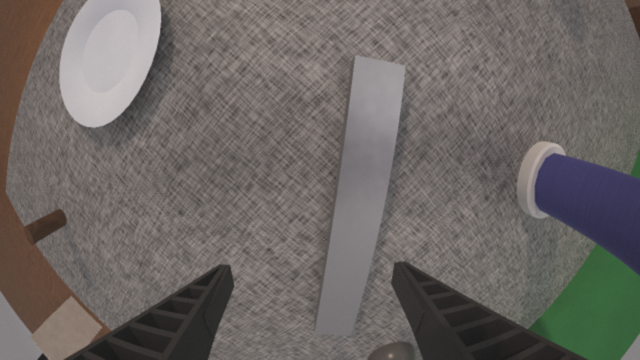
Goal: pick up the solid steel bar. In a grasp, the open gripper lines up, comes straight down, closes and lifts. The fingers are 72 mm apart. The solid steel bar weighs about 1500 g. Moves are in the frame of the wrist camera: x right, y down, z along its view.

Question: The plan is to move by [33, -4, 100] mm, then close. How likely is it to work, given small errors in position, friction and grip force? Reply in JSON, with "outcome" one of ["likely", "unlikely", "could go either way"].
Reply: {"outcome": "could go either way"}

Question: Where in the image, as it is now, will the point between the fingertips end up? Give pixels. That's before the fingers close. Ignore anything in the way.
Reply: [355, 226]

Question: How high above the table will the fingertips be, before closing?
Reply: 15 mm
